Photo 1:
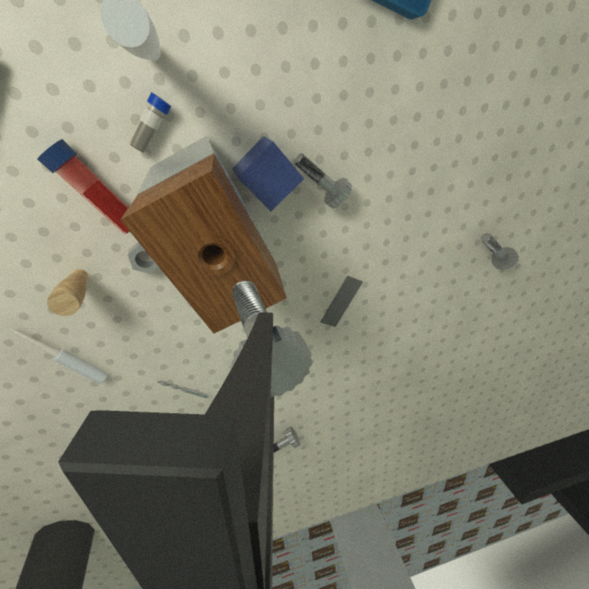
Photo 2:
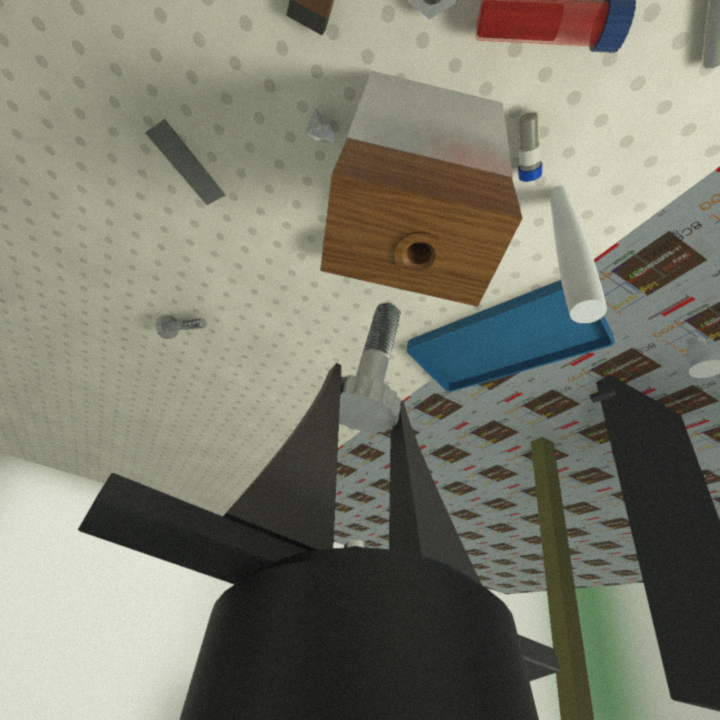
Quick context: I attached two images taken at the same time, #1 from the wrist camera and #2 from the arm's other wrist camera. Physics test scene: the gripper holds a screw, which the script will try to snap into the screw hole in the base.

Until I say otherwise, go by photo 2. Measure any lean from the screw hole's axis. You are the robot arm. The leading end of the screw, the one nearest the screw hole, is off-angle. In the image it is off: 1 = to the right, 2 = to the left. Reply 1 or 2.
1

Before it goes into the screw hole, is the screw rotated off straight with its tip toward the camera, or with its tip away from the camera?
It's rotated with its tip toward the camera.

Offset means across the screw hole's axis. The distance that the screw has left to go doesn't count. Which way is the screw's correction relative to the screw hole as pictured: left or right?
Right

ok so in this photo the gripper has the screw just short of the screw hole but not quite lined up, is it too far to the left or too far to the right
too far to the left

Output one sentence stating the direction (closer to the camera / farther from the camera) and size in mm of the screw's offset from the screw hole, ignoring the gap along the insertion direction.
The screw is 10.0 mm farther from the camera.

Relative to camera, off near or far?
Far

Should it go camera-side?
Yes.
